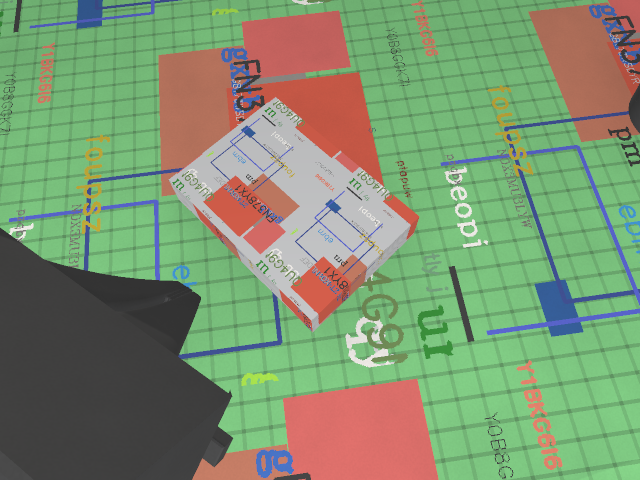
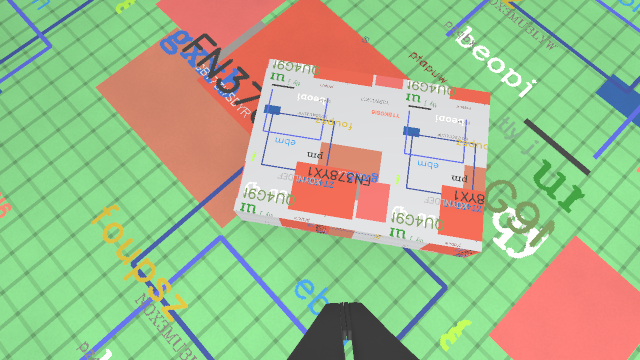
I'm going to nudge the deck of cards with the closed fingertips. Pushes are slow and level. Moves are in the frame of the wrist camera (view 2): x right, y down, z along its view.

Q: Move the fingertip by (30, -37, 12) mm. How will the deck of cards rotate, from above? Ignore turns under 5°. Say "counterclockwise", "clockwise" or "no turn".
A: counterclockwise
